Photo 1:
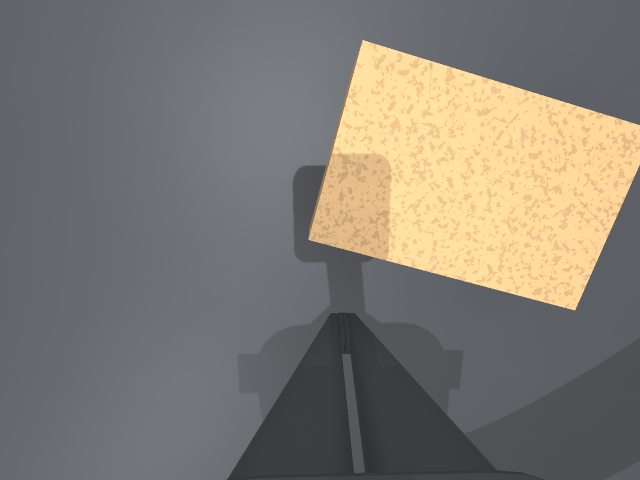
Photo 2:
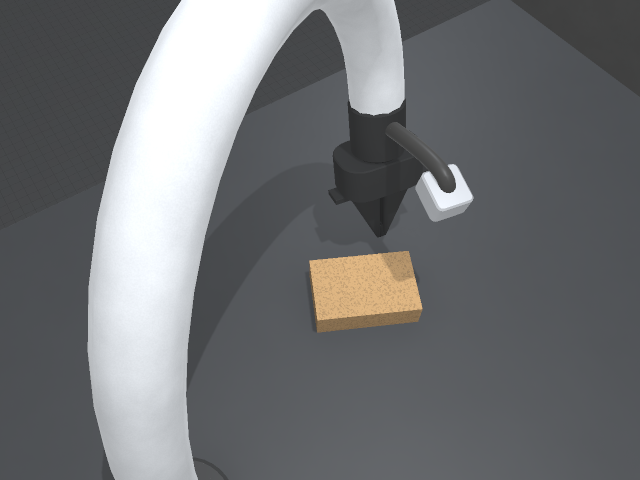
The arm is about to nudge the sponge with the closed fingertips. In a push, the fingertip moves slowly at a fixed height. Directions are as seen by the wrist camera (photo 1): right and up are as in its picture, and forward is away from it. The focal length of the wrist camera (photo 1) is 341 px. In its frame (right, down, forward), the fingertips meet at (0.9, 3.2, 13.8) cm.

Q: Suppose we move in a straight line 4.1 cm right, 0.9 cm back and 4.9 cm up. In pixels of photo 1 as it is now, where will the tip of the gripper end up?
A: (452, 195)

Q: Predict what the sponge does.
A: It slides along with almost no turn.
